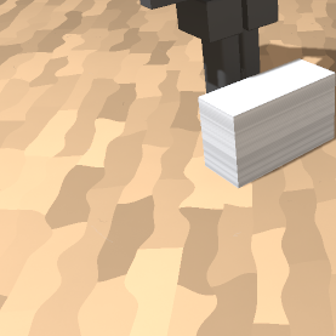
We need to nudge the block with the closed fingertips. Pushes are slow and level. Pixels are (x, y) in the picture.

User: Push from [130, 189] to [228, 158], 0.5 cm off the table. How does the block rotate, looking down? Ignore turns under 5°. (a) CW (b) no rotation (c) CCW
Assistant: b

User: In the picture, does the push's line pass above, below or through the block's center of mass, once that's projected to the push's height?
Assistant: Through it

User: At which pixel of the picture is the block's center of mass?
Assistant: [270, 118]

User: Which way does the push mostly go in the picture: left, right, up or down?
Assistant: right
